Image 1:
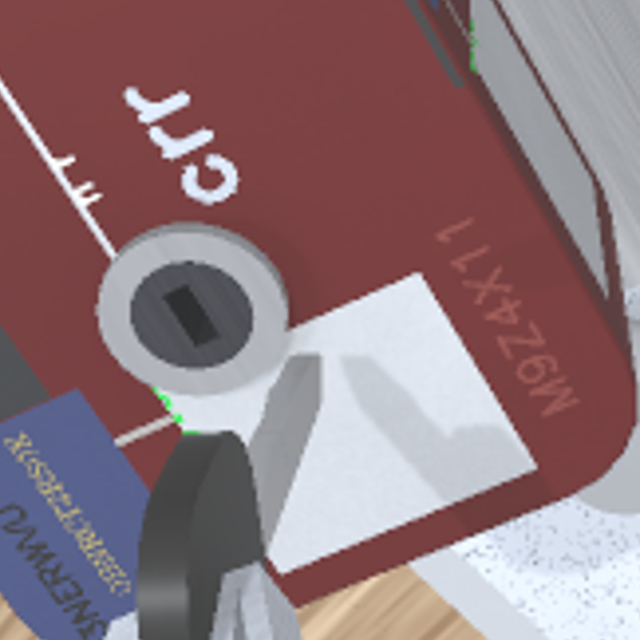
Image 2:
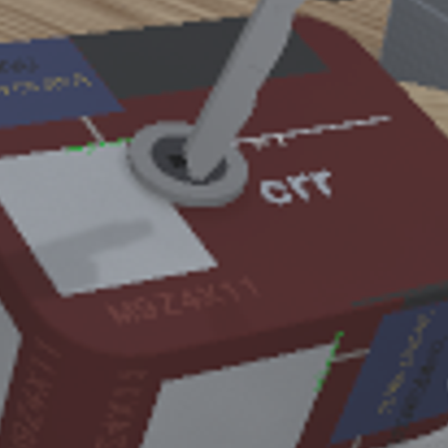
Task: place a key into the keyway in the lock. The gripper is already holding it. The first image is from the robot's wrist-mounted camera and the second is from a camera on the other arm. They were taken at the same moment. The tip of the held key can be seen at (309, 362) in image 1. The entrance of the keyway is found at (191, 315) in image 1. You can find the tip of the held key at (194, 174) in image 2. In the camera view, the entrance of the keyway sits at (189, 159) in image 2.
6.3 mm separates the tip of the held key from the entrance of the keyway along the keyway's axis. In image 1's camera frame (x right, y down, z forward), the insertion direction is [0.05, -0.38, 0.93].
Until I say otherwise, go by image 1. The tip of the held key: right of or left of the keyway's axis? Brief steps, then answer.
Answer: Tip at (309, 362), keyway at (191, 315)
Gap along the axis ≈ 6.3 mm
Pushed straight in, it lands at (314, 326)
Its miss has a component of 122.6 px right
Scale that way ≈ 10.4 px/mm
Offset = 122.6 / 10.4 = 11.8 mm
So: Right

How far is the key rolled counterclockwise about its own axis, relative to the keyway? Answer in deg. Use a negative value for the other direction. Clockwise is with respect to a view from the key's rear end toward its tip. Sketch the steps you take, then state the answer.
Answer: Across its tip, its midline runs from (297, 363) to (321, 362)
Matched to the keyway, that would run from (298, 367) to (320, 358)
So it's rolled about 21° clockwise
So: -21

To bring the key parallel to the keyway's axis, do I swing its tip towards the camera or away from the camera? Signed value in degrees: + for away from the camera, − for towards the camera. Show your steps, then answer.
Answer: Tip at (309, 362)
30 mm back along its center line: (248, 516)
If it were straight, that would be at (280, 577)
The difference has a component of 49.3 px towards the camera
At about 10.43 px/mm, that's 49.3 / 10.43 = 4.7 mm
Its rear end leans asin(4.7 / 30) = 9° that way, so its tip points away from the camera
So: -9

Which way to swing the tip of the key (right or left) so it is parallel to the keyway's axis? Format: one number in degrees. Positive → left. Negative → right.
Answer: +6
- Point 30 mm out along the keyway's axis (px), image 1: (142, 513)
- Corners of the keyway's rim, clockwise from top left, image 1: (161, 295), (187, 284), (221, 336), (196, 347)
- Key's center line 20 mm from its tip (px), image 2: (252, 62)
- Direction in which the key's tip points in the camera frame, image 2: [-0.36, 0.81, 0.47]
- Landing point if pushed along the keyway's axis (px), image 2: (184, 207)

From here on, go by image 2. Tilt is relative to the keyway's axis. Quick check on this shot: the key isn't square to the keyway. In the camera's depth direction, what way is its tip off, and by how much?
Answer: Toward the camera, 7°

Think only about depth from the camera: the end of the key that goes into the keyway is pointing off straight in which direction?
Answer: Toward the camera
